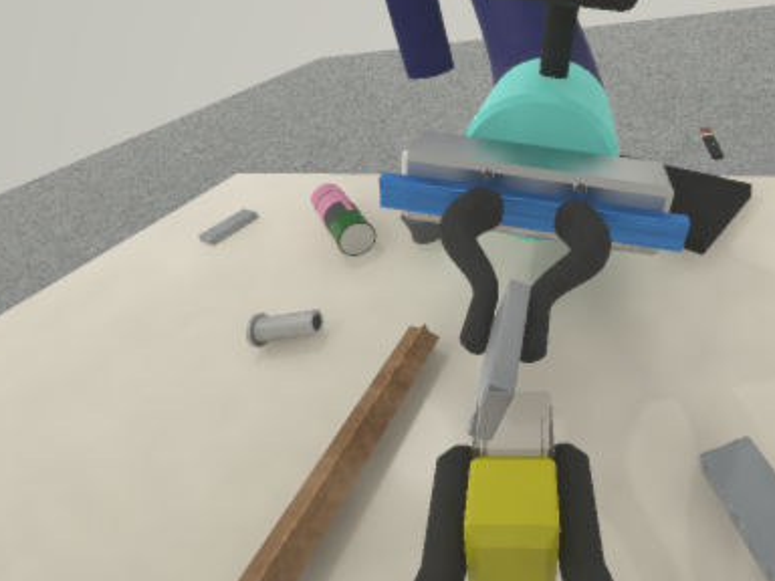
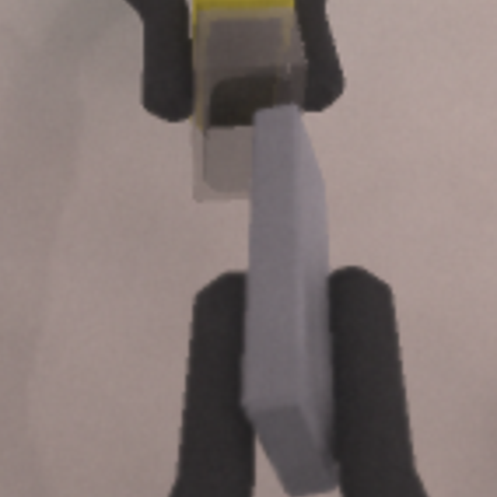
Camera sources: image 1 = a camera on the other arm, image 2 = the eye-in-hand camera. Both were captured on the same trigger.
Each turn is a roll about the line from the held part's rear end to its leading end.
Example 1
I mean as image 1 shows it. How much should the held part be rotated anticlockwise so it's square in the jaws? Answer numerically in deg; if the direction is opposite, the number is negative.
13

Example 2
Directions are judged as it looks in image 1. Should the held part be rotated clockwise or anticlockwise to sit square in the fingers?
Anticlockwise

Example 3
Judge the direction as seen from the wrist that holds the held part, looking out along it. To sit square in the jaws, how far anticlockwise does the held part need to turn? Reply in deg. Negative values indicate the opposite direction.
-13

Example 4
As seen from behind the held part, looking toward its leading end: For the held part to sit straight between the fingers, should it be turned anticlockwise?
No
